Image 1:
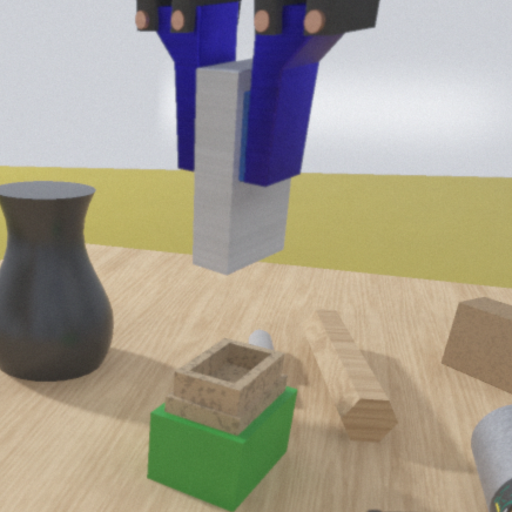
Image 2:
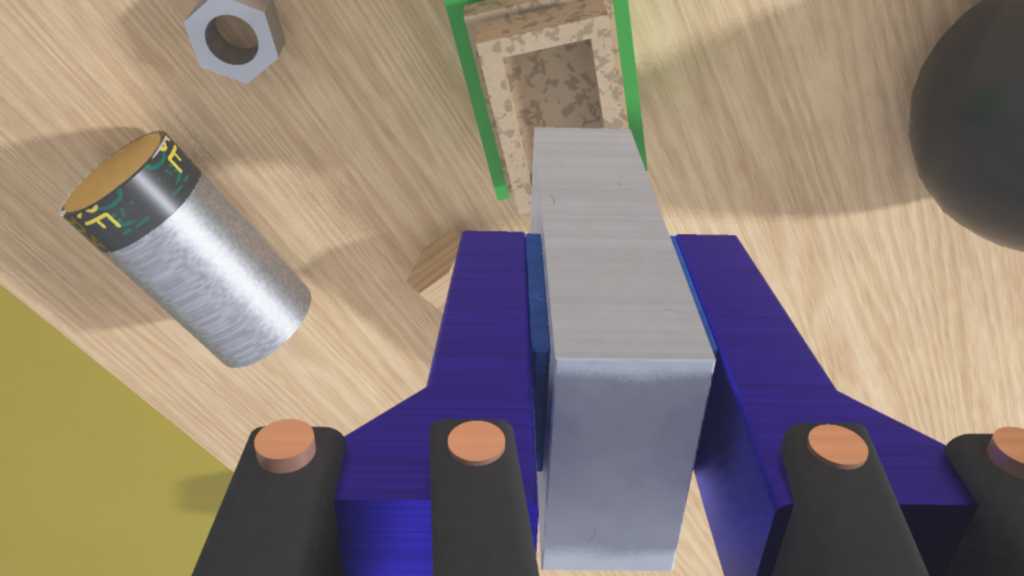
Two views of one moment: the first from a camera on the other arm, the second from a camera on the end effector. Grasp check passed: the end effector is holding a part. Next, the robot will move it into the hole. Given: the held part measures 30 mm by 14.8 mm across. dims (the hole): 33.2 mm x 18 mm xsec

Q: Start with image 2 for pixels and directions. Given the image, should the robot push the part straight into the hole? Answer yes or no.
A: No. Tilt the part's back end 7° to the far side, pivoting on its tip. Turn it 13° counterclockwise, as seen from its back end. Shift the part 5.0 mm to the far side. Then push it straight in.
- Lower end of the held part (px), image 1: [238, 257]
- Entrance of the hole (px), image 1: [231, 361]
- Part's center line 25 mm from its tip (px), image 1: [243, 181]
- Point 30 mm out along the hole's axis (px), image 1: [241, 284]
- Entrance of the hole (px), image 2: [559, 123]
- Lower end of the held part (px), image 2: [575, 214]
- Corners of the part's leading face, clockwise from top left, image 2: [534, 126], [630, 128], [612, 291], [527, 290]
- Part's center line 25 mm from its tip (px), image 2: [589, 298]
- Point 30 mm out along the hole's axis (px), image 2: [574, 203]
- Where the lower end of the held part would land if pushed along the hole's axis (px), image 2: [555, 101]
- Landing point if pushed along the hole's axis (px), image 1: [225, 366]
